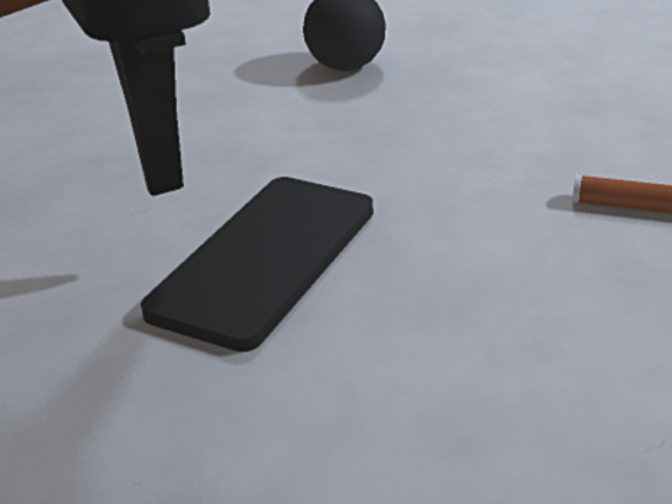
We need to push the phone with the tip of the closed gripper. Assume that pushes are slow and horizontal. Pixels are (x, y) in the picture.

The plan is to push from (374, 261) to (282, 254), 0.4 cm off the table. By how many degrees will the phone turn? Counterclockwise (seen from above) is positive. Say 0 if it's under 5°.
0

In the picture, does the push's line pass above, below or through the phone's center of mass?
Through it

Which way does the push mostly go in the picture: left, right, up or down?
left
